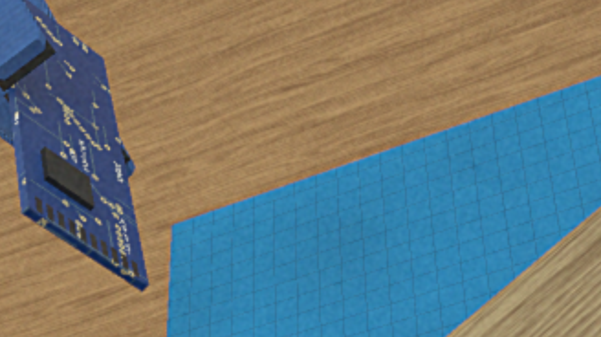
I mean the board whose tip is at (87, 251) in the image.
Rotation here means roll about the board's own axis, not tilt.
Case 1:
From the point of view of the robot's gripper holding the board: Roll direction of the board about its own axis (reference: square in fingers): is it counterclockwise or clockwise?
clockwise
